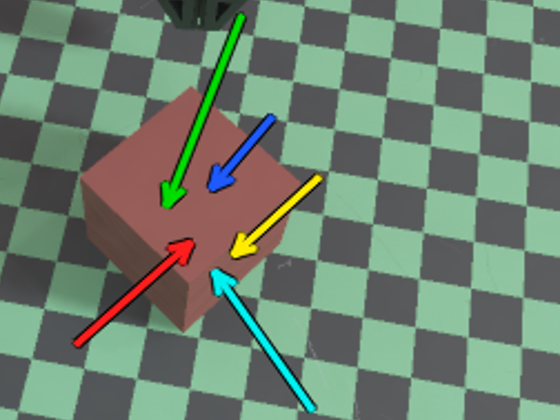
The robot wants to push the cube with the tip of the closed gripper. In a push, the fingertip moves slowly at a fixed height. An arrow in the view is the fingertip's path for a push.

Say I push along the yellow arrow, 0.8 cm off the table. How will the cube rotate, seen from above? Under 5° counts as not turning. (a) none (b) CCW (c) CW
c
